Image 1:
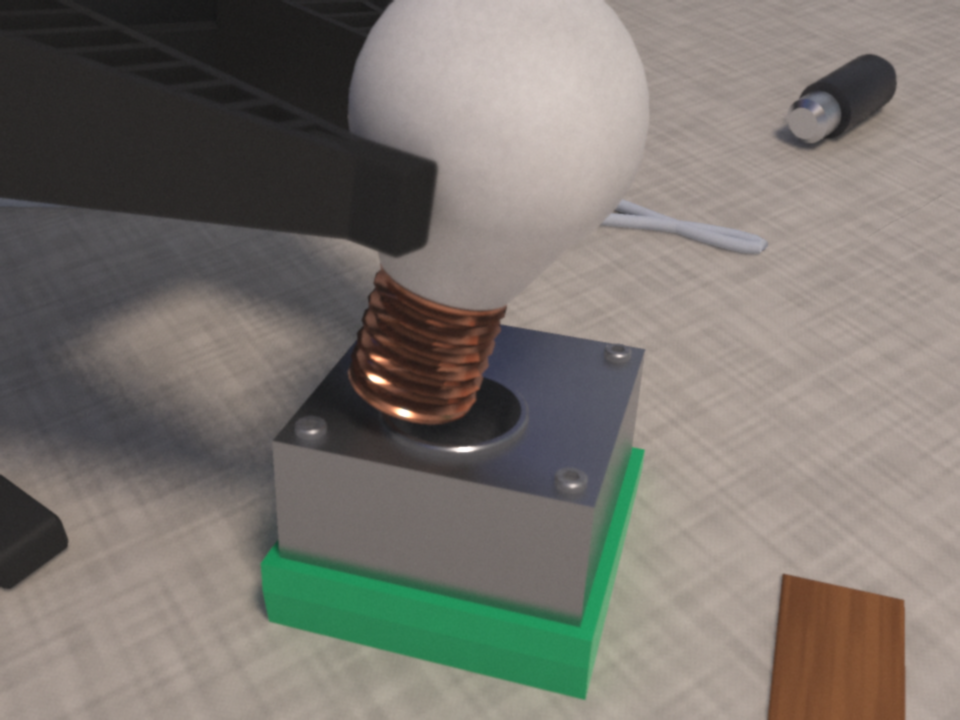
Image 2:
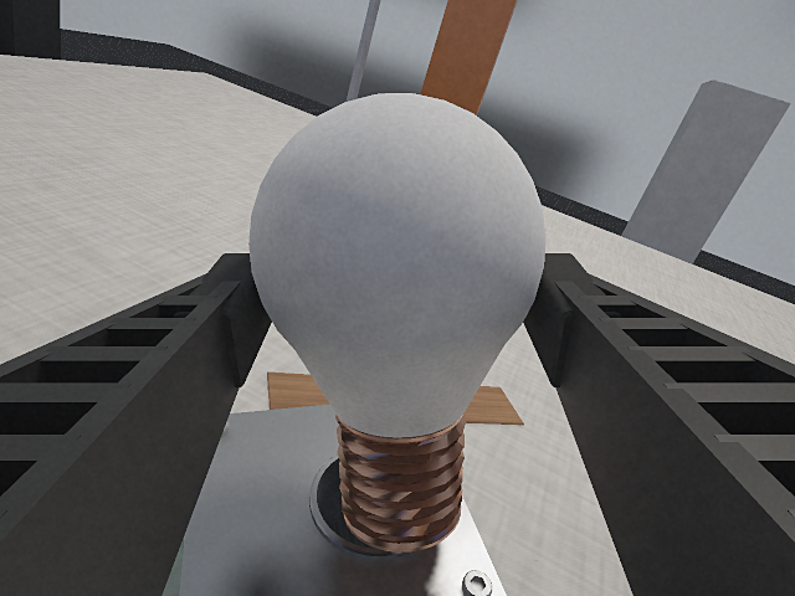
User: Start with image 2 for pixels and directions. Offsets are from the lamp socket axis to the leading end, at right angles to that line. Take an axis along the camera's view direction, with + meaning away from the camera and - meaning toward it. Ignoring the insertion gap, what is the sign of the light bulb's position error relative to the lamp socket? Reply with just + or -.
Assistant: -
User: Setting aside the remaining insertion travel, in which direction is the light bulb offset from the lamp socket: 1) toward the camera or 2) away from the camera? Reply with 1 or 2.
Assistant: 1
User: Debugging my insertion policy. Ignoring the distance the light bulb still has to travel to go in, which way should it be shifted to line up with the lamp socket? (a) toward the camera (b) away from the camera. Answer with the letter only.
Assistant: b
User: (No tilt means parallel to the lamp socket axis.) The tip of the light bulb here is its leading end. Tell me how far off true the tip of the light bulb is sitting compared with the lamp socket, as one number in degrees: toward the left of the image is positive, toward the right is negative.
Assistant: -9°
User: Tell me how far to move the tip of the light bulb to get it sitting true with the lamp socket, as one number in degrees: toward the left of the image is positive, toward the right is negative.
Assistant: 9°
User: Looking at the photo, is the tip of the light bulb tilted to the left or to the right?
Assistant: To the right.
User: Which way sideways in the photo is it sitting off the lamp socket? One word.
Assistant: right
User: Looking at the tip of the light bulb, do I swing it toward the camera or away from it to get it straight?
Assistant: Away
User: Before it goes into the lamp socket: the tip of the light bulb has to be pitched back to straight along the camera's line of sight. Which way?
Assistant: Away from the lens
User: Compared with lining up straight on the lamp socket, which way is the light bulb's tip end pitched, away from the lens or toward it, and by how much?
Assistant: Toward the lens, 12°
